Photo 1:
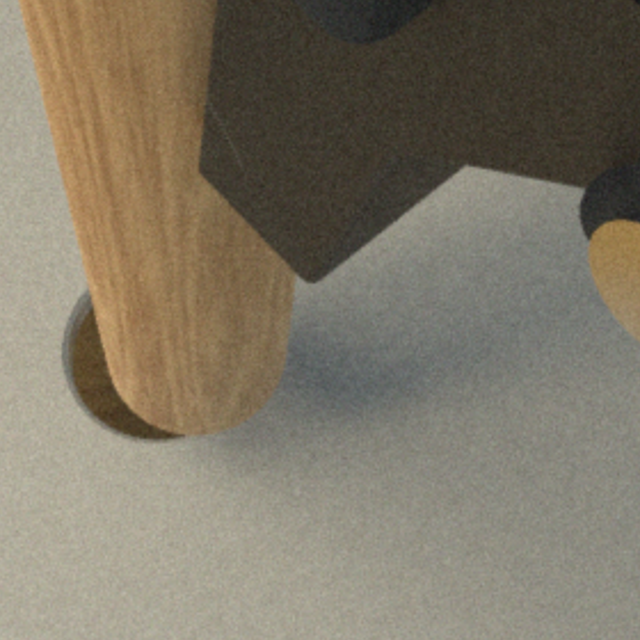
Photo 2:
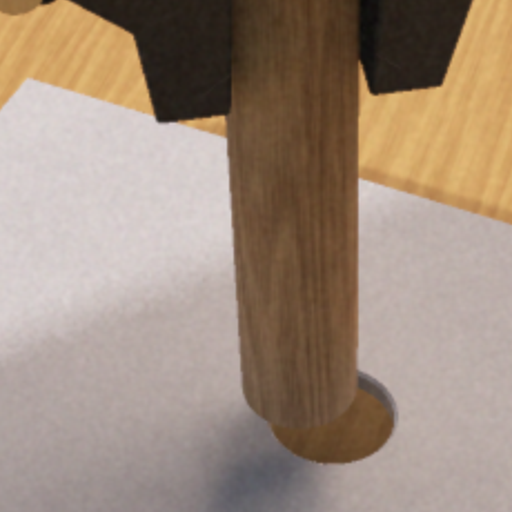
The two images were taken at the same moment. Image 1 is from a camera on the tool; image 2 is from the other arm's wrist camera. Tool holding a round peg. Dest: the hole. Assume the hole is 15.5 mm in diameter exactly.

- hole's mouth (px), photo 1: [159, 348]
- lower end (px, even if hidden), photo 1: [196, 351]
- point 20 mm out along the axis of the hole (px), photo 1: [127, 260]
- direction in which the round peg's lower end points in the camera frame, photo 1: [0.06, 0.19, 0.98]
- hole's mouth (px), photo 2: [331, 413]
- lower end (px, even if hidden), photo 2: [299, 386]
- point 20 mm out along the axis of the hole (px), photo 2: [337, 299]
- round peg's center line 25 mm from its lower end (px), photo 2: [295, 245]
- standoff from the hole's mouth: 7.0 mm
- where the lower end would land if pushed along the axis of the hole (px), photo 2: [298, 424]
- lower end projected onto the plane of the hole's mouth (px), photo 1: [203, 377]
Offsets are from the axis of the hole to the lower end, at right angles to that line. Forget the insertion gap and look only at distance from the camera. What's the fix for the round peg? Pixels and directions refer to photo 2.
Move it away from the camera.
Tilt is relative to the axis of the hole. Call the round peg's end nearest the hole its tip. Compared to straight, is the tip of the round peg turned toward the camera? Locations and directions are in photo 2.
No
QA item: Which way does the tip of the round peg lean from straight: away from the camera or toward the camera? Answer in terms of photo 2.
The tip leans 3.5° away from the camera.
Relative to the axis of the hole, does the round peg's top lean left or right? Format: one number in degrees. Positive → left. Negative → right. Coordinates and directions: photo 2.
2.2
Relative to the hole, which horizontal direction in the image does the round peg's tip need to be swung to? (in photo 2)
Left
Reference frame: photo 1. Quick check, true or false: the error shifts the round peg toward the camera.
True
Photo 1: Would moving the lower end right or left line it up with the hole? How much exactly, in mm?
2.7 mm left
